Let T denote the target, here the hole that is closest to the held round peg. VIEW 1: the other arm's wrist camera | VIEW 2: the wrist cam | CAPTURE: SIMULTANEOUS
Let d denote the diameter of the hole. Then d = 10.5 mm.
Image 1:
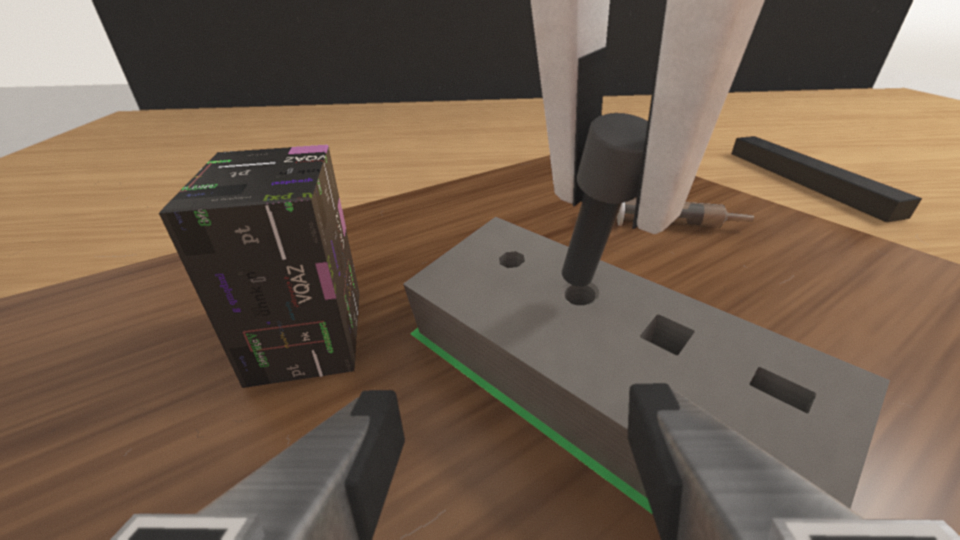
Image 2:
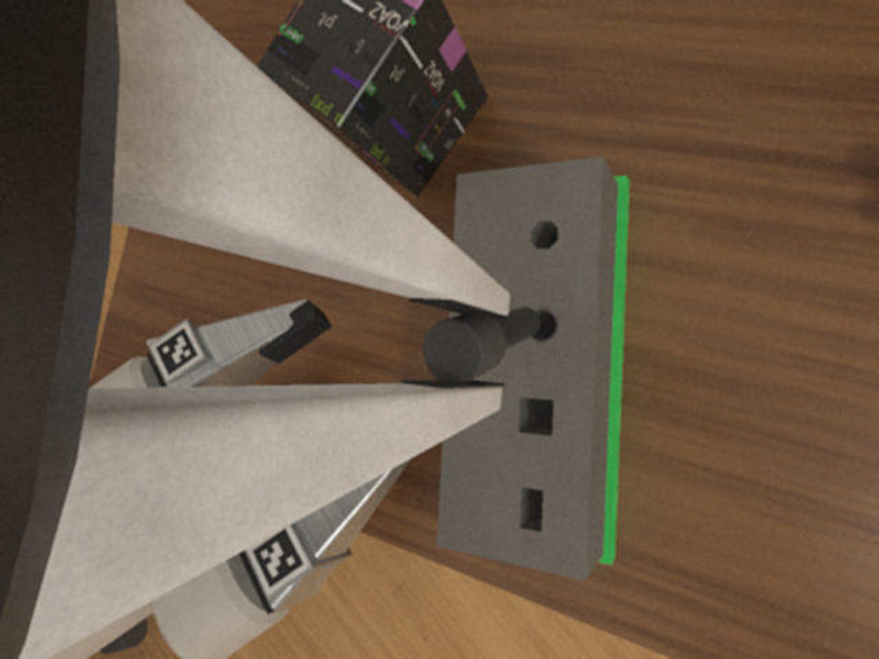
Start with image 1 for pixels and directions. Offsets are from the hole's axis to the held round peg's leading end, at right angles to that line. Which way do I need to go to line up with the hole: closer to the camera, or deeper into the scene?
Deeper into the scene.
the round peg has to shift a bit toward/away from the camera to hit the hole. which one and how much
away, 1.7 mm
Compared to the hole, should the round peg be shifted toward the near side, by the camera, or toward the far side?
Toward the far side, 1.7 mm.
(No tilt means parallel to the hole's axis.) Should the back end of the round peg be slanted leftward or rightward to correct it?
It should be slanted leftward.
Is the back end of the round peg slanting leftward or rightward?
It slants rightward.
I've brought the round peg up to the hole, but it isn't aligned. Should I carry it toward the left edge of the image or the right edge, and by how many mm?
The right edge, 1.1 mm
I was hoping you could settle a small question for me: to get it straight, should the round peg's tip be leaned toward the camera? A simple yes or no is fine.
Yes
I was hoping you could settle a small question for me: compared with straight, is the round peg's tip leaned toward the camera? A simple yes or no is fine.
No
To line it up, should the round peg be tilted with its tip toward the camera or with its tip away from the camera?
Tilt it 7° with its tip toward the camera.
